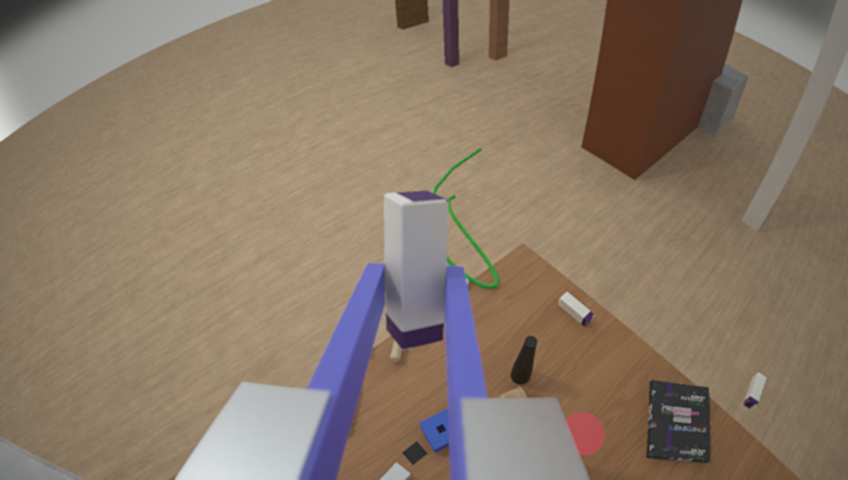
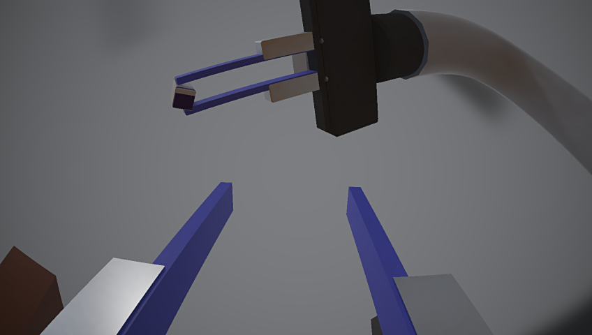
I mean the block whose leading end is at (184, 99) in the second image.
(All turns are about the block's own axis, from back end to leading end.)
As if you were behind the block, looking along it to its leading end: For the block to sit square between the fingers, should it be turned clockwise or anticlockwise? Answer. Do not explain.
clockwise
